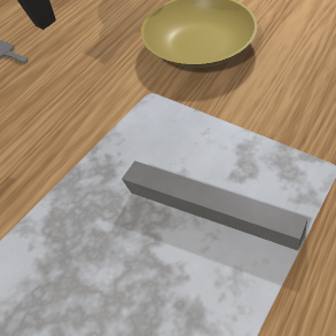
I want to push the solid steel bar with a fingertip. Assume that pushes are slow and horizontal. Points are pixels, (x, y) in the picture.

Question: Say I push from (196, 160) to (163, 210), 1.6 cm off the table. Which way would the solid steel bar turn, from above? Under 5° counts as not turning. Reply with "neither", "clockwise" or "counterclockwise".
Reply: counterclockwise
